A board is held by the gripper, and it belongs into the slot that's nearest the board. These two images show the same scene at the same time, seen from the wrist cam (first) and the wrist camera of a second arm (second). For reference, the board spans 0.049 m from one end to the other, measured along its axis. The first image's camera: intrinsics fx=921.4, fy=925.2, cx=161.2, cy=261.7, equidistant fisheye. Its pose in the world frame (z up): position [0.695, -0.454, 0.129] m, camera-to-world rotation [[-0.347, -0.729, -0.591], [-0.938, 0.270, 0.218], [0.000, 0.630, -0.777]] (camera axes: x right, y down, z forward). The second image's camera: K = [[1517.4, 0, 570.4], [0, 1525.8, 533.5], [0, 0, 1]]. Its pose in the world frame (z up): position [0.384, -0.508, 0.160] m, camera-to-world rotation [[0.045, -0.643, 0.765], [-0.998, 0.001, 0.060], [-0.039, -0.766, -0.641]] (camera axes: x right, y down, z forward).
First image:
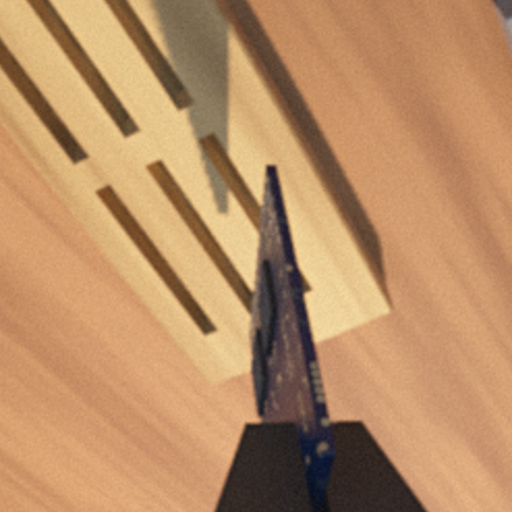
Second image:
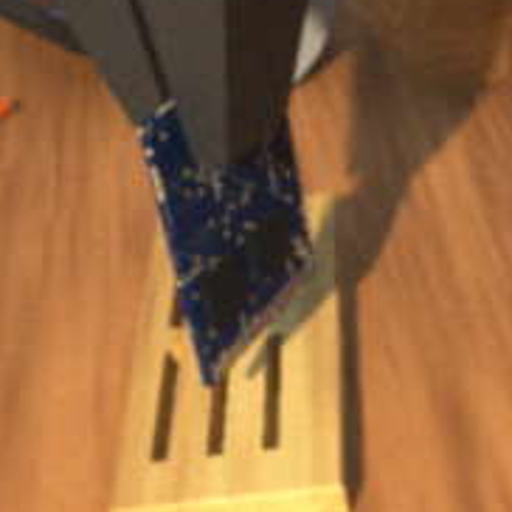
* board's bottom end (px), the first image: (261, 256)
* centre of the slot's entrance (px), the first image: (259, 220)
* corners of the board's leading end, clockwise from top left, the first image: (265, 163), (276, 163), (258, 334), (248, 335)
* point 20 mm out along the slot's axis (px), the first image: (270, 301)
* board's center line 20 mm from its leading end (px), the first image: (278, 356)
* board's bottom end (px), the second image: (262, 328)
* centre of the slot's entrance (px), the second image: (272, 389)
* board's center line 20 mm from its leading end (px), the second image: (241, 230)
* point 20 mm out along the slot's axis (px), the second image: (253, 291)
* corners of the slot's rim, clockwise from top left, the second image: (266, 334), (282, 333), (279, 449), (261, 451)
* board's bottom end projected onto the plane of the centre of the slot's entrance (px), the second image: (273, 383)
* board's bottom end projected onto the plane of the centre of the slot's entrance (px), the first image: (255, 211)
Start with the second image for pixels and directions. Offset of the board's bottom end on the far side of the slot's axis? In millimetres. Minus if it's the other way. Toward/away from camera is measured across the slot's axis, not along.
1.8
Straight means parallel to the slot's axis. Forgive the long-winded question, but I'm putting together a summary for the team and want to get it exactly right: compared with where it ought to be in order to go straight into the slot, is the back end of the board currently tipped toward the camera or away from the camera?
Toward
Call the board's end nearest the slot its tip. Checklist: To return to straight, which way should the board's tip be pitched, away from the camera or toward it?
The tip should be pitched 4.8° toward the camera.
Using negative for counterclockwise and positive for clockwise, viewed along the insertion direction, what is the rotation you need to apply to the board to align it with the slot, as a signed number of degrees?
-30.3°
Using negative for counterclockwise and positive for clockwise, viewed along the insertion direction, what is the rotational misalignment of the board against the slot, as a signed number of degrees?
+30.3°
